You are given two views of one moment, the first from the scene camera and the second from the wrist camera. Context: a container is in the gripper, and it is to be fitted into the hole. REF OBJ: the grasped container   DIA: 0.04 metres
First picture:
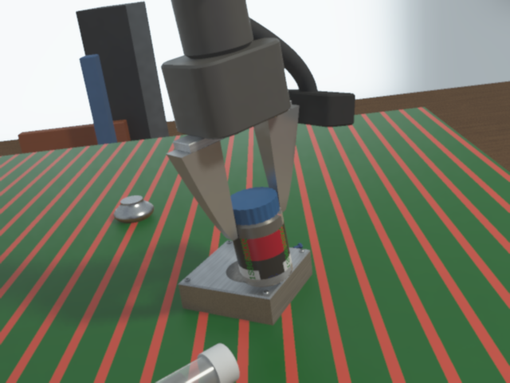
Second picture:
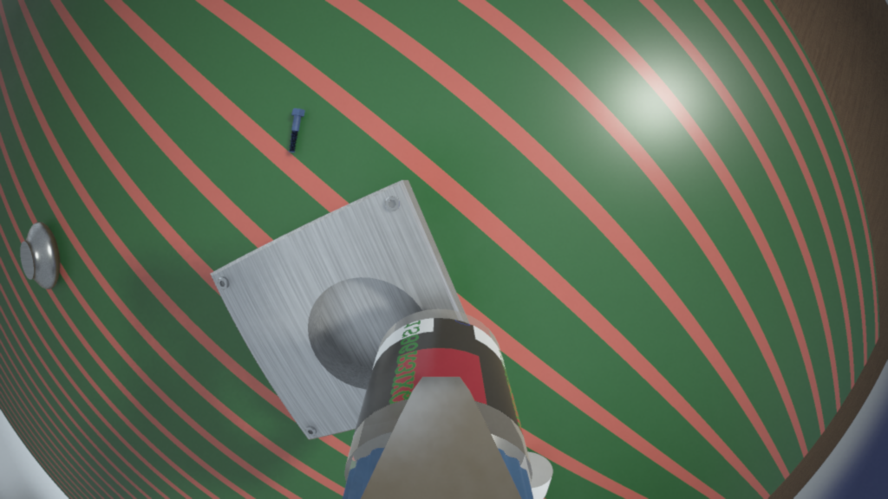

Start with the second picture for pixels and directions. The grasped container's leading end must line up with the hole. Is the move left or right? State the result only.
Left

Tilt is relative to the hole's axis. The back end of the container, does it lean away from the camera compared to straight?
Yes

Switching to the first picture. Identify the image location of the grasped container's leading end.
(267, 273)

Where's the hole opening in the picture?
(252, 269)

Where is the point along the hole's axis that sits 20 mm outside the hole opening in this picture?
(249, 246)

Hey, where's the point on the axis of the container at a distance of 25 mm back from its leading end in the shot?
(261, 245)

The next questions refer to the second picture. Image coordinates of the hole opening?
(367, 337)

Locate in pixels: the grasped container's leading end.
(439, 360)

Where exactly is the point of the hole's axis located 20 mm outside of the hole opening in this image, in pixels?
(355, 367)

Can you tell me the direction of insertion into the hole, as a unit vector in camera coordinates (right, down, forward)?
[-0.01, -0.18, 0.98]

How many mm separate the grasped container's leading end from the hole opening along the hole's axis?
6.4 mm

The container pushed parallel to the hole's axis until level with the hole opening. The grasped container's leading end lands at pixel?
(439, 351)

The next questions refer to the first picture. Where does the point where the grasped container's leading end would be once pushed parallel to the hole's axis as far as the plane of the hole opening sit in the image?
(268, 280)

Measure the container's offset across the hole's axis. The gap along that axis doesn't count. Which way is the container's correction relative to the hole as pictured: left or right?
Left

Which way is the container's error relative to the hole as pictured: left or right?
Right
